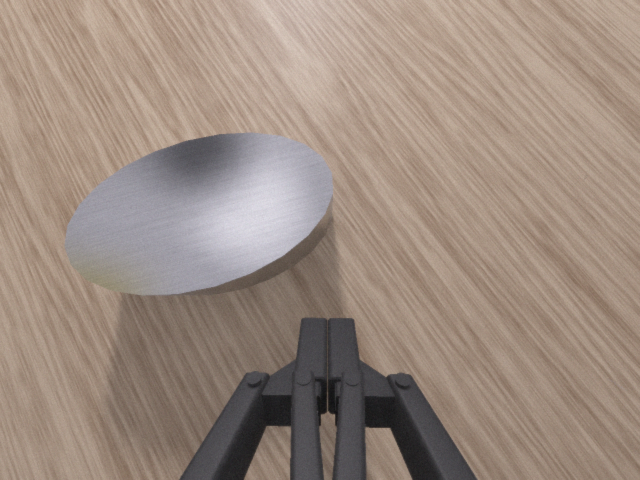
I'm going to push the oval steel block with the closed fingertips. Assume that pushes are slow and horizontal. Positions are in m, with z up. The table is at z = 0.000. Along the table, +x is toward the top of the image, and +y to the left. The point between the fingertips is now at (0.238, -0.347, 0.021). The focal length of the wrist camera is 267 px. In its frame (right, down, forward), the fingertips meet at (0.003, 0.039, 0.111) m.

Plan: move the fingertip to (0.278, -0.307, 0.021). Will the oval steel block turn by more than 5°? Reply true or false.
false

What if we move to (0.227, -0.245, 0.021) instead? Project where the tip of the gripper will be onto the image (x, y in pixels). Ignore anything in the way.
(83, 358)
